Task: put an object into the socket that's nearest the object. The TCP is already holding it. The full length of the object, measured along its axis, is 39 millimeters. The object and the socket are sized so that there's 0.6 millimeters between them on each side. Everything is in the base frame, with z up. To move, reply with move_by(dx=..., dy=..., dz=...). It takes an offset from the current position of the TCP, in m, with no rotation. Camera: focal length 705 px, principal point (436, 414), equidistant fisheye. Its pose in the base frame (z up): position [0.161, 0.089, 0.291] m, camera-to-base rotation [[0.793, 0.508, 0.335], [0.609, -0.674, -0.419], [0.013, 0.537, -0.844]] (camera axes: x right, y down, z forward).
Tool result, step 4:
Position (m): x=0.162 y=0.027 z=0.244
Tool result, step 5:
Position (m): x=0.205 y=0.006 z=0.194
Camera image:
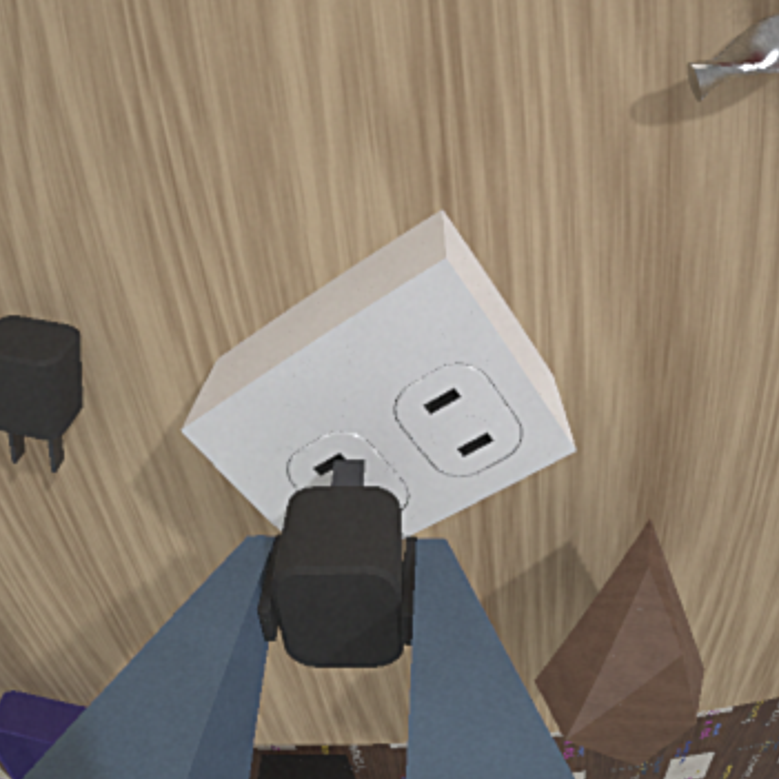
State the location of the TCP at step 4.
x=0.162 y=0.027 z=0.244
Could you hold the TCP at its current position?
move_by(dx=0.000, dy=0.000, dz=0.000)
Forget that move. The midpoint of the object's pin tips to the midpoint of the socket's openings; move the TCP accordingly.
move_by(dx=0.000, dy=-0.002, dz=-0.002)
